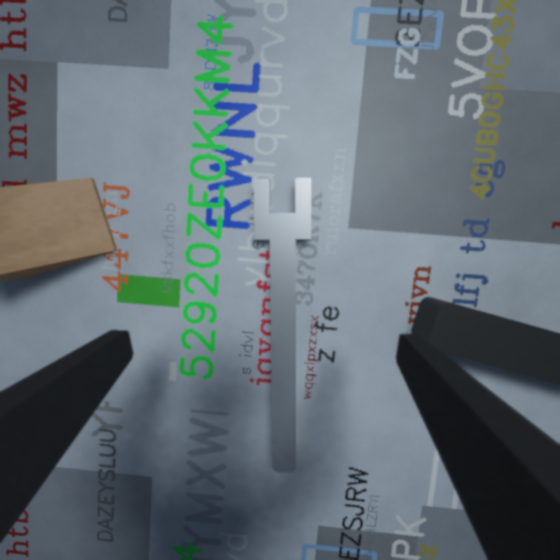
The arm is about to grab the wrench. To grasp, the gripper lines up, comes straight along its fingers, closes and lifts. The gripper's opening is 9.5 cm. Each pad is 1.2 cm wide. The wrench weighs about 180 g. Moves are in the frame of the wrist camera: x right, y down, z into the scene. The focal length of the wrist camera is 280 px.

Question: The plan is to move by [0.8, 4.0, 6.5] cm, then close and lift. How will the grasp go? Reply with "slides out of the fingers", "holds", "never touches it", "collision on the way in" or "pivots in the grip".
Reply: holds
